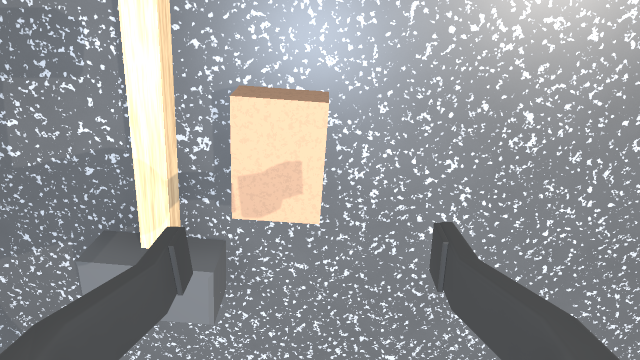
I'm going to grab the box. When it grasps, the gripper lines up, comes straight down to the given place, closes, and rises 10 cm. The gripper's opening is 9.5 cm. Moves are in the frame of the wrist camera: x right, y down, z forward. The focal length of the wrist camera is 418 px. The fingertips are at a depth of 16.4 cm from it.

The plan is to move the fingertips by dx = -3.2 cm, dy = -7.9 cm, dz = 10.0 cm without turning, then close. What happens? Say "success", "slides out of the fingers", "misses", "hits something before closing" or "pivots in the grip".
success

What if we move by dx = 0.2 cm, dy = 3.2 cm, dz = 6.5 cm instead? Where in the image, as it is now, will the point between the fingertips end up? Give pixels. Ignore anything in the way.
[315, 288]

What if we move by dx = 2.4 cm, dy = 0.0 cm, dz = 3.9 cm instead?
[361, 235]

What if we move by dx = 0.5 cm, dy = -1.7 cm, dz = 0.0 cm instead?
[323, 205]

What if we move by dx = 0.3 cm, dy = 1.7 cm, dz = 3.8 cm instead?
[317, 270]

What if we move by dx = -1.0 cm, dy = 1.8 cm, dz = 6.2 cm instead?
[293, 262]

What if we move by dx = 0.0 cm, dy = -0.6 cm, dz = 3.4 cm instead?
[311, 224]

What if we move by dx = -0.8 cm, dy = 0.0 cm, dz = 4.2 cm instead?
[295, 234]

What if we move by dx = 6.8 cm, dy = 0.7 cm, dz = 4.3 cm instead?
[449, 248]
